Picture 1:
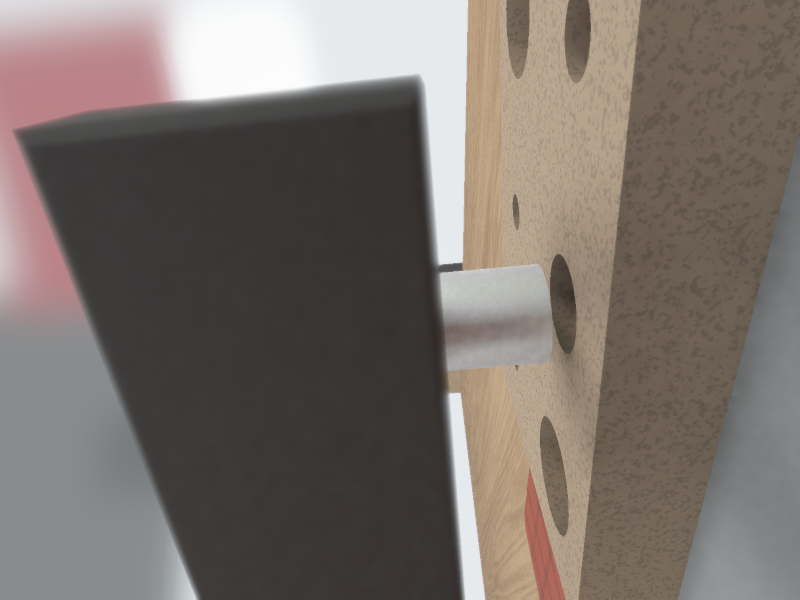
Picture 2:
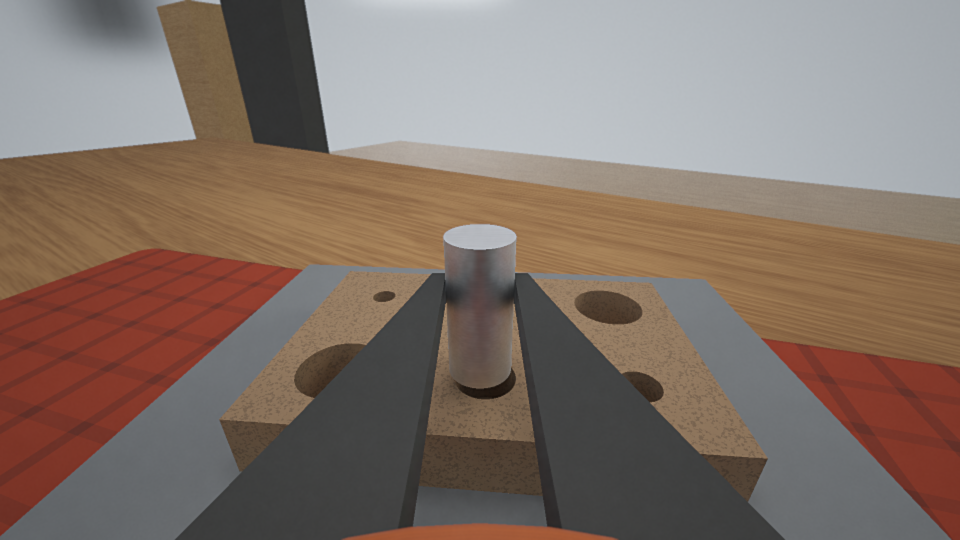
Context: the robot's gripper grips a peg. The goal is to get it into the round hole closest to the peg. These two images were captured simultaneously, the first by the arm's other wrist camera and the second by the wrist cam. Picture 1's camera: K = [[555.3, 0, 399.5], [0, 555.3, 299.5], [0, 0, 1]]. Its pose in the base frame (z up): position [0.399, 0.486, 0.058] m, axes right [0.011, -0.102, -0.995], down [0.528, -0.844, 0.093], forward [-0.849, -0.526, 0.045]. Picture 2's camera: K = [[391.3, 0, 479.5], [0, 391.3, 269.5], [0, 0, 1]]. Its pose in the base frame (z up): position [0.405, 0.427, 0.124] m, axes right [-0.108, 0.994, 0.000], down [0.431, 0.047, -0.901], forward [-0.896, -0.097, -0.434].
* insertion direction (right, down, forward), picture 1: [0.99, -0.09, -0.04]
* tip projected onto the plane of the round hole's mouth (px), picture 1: (562, 311)

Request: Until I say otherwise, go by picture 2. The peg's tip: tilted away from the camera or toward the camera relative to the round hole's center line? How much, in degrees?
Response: toward, 1°
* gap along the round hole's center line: 5 mm
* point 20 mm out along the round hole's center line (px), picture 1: (471, 312)
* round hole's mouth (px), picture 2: (485, 377)
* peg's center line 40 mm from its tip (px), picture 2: (479, 264)
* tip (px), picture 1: (541, 313)
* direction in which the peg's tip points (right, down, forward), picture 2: [0.00, 0.91, 0.42]
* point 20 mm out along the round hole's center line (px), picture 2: (485, 330)
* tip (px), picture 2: (480, 366)
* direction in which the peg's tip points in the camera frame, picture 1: [0.99, -0.09, -0.06]
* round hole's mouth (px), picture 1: (562, 303)
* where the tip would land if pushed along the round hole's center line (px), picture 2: (480, 377)

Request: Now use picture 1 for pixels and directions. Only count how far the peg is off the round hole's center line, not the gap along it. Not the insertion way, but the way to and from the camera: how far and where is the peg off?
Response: 1 mm too far from the camera

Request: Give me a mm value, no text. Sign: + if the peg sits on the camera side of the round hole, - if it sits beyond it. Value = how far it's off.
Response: -1
